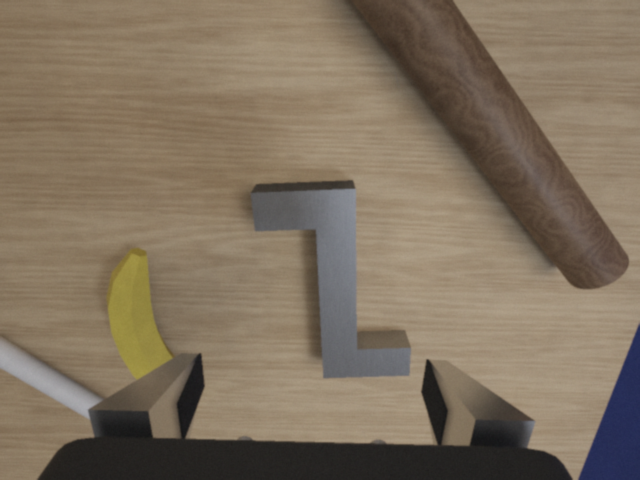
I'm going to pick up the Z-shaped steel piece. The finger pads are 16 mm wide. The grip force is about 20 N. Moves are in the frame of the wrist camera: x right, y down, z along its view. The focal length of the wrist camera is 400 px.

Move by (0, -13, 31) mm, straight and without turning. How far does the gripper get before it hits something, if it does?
All the way

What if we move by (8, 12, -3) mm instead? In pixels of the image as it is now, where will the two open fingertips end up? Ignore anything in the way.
(221, 403) and (445, 408)

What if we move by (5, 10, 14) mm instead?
(225, 383) and (427, 388)

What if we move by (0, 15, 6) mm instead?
(207, 402) and (419, 407)

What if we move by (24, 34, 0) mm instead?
(266, 459) and (485, 465)
